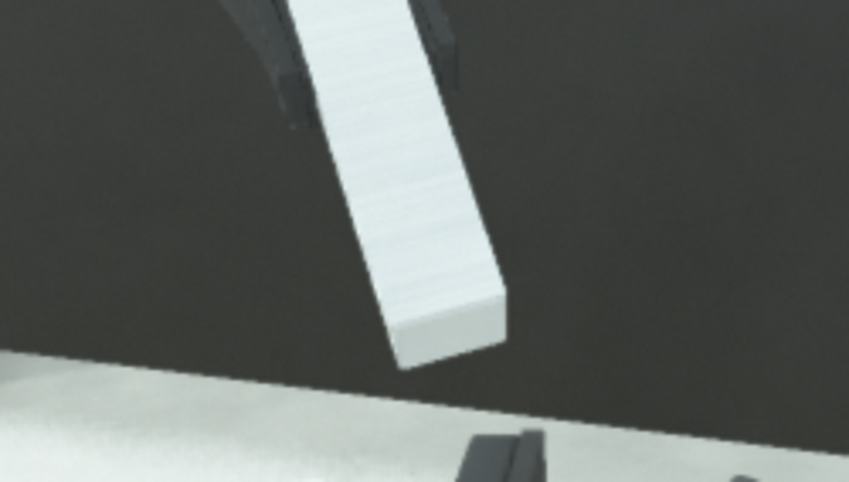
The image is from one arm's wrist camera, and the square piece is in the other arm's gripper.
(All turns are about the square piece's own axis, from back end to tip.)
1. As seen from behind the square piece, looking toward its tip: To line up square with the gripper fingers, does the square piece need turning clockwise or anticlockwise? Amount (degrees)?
5 degrees anticlockwise

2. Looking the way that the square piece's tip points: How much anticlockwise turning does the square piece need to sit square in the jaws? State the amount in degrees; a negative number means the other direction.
5
